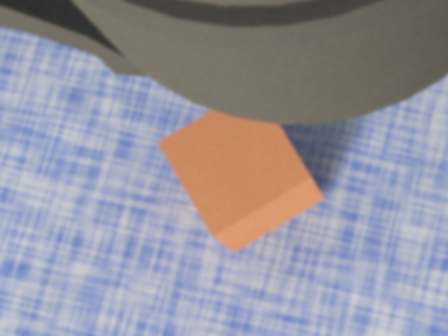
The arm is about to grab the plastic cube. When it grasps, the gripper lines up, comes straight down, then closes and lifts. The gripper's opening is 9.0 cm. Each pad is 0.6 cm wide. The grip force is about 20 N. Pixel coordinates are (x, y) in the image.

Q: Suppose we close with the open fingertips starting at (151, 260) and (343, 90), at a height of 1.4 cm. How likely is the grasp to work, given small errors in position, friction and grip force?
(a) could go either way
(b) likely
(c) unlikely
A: b
